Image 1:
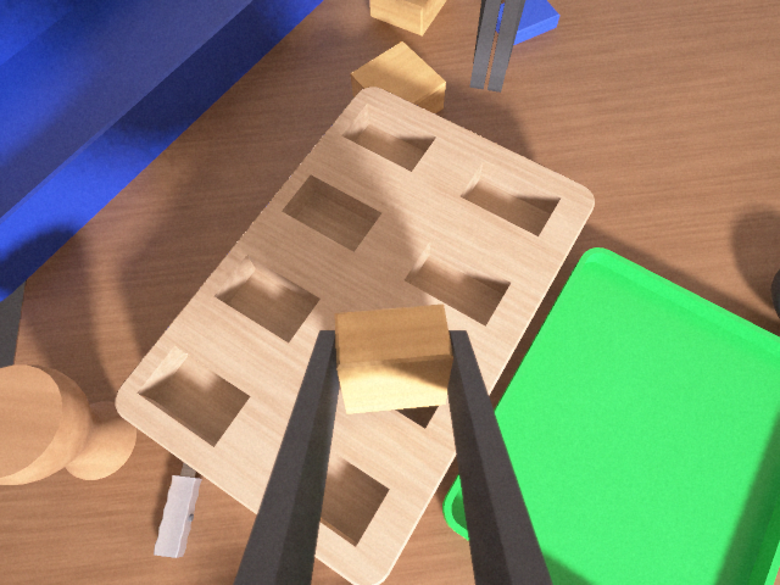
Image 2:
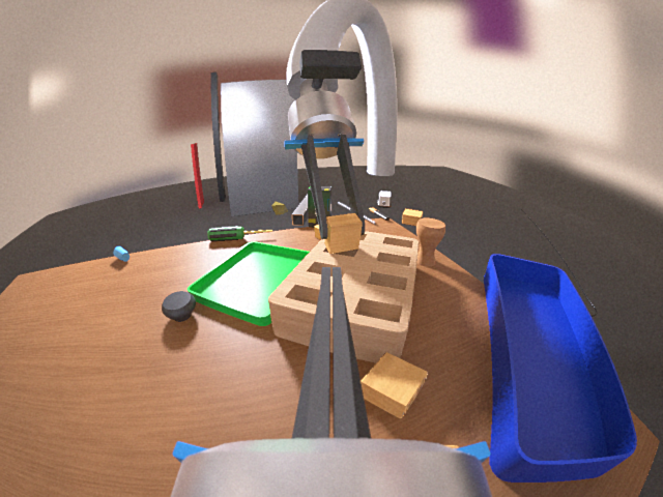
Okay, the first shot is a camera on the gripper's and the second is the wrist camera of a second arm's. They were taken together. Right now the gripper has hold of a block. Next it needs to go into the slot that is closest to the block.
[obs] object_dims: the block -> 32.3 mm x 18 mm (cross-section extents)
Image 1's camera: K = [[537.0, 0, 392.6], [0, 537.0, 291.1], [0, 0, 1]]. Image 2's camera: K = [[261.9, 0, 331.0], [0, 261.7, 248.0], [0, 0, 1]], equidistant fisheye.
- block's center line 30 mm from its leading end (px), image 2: (343, 223)
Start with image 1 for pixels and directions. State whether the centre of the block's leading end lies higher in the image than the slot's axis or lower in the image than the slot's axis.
lower
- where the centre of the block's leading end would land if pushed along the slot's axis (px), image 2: (341, 248)
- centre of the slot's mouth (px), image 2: (341, 250)
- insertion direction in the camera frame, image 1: [0.02, 0.37, 0.93]
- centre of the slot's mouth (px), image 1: (397, 377)
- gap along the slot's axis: 2.3 mm
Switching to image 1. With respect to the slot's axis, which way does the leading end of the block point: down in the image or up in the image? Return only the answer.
down
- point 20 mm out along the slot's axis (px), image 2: (341, 232)
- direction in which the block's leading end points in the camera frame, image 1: [0.01, 0.56, 0.83]
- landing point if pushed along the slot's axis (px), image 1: (393, 386)
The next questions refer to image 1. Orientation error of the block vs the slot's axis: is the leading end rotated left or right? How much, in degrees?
left, 1°
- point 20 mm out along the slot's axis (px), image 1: (396, 362)
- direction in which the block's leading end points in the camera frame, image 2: [-0.04, 0.78, 0.63]
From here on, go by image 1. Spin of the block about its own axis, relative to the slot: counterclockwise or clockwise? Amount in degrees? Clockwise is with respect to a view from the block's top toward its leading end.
counterclockwise, 38°
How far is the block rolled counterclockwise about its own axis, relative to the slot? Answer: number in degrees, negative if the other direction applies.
38
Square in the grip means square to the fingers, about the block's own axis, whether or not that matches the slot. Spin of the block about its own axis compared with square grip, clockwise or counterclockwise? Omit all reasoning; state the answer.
counterclockwise
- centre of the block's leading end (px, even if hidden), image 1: (393, 385)
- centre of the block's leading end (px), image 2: (341, 246)
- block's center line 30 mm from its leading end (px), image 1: (392, 341)
